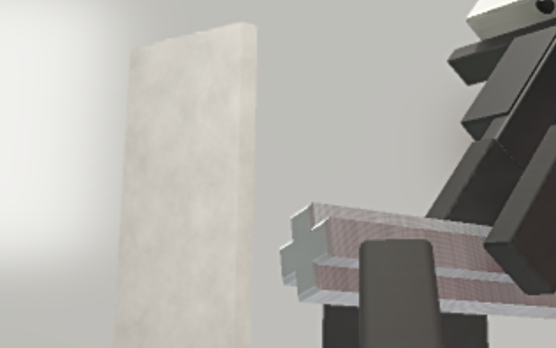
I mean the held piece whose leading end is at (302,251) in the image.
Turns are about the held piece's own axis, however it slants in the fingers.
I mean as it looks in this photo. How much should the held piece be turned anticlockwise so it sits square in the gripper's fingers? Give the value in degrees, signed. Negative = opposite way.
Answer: -17

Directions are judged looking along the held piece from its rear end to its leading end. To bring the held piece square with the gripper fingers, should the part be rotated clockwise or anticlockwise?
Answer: anticlockwise

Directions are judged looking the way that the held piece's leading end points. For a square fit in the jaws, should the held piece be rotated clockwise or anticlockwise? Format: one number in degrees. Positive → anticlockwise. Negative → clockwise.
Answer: 17

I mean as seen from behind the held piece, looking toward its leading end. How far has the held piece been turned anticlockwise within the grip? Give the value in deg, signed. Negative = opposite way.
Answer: -17
